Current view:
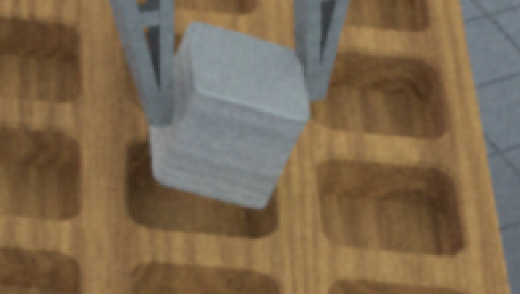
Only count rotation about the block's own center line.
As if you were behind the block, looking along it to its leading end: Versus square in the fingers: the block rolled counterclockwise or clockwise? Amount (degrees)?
20° clockwise
